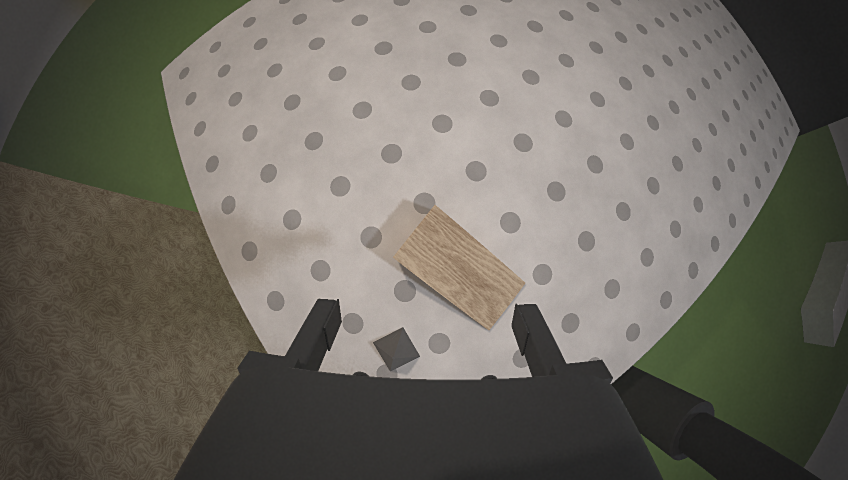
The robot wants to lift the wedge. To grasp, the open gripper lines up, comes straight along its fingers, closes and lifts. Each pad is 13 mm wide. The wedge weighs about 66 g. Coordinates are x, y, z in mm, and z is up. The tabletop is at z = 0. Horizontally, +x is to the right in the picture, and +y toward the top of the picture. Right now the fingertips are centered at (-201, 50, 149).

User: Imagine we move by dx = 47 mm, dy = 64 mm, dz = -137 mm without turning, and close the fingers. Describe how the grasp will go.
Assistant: A finger hits the wedge on the way in.

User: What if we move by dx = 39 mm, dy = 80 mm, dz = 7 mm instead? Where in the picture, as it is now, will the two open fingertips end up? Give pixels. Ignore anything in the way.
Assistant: (421, 140) and (584, 152)

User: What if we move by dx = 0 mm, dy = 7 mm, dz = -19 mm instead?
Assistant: (350, 292) and (504, 296)
